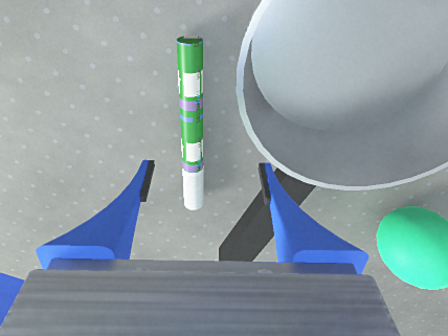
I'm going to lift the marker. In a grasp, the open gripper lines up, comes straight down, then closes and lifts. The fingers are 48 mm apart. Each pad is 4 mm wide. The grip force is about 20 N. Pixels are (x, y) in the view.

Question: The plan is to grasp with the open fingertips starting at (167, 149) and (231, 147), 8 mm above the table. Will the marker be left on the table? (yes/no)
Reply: no
